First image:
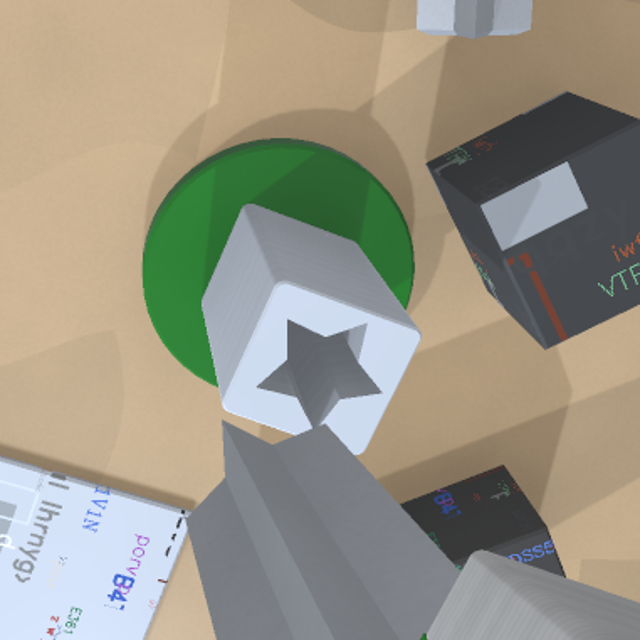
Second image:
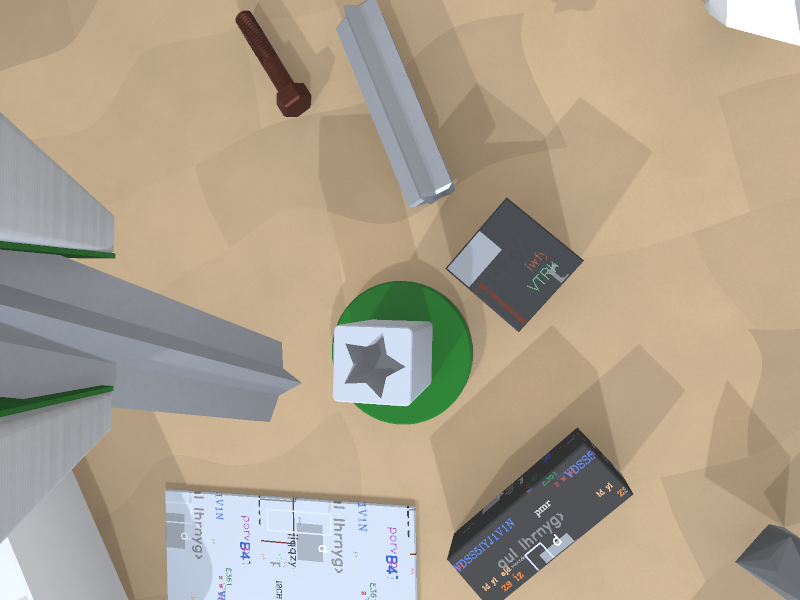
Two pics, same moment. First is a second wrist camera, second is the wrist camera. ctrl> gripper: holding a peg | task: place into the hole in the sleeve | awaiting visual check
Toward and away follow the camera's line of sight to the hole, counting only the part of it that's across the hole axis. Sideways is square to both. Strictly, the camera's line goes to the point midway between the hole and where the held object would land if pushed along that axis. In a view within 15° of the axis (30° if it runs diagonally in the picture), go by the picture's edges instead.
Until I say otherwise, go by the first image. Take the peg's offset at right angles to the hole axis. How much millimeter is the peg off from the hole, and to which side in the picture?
12.3 mm to the left

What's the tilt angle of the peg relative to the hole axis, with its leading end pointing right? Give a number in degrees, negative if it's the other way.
-7

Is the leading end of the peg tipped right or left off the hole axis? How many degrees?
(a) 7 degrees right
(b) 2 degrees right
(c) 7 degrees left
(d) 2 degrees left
c

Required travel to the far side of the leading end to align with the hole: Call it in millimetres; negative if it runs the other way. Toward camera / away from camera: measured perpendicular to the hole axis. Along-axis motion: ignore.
10.8

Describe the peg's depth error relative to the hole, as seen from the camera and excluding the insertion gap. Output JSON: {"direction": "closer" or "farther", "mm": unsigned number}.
{"direction": "closer", "mm": 10.8}

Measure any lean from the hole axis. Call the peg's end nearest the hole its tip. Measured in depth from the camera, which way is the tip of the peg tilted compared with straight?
Away from the camera

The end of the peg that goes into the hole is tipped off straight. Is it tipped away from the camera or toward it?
away
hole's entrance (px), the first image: x=321, y=371
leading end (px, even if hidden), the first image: x=268, y=490
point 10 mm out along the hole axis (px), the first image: x=336, y=404
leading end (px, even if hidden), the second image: x=266, y=381
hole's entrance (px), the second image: x=371, y=365
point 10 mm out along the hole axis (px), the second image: x=362, y=369
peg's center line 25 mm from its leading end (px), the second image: x=205, y=366
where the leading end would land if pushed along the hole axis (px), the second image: x=323, y=362
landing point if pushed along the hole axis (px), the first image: x=229, y=338

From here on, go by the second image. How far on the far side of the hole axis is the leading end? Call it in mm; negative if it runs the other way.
15.0

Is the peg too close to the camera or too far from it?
Too far
